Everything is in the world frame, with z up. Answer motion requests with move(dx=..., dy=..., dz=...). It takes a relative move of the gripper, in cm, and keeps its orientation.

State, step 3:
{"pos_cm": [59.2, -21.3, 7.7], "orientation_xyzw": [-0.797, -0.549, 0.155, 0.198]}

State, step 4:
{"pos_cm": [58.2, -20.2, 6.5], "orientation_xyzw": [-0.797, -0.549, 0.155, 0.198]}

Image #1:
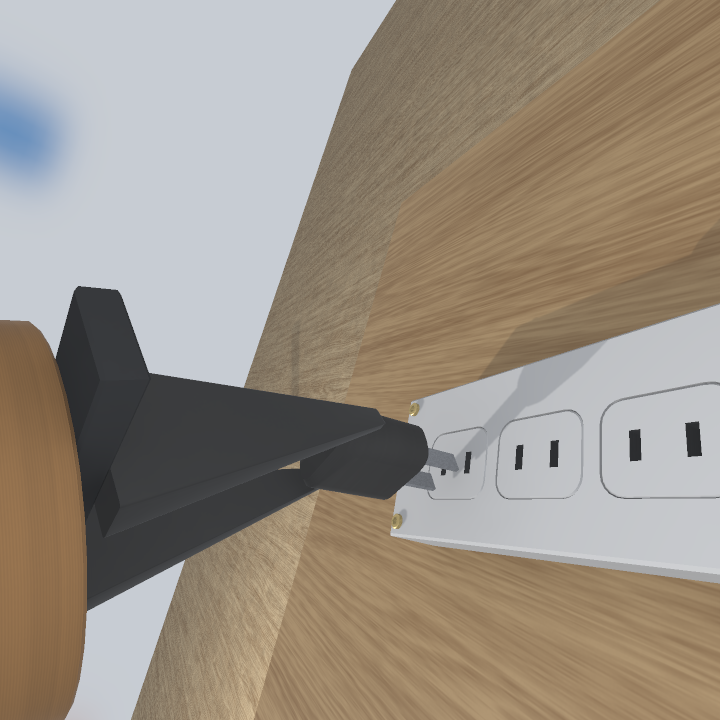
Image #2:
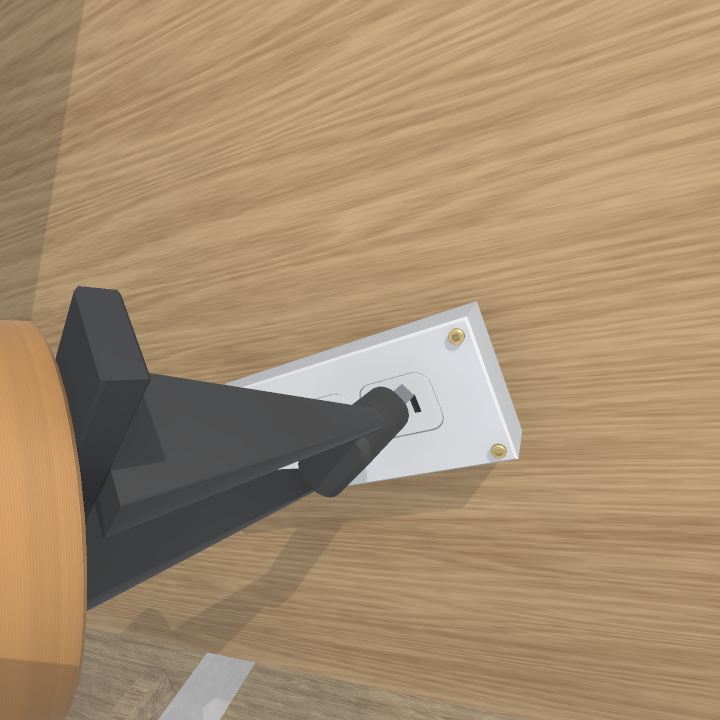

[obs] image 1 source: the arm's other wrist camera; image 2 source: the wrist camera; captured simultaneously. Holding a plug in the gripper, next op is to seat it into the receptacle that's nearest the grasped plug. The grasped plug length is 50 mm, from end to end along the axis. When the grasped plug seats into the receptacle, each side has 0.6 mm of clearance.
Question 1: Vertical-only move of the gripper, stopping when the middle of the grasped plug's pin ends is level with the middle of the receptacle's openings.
move(dx=0.0, dy=0.0, dz=-0.3)
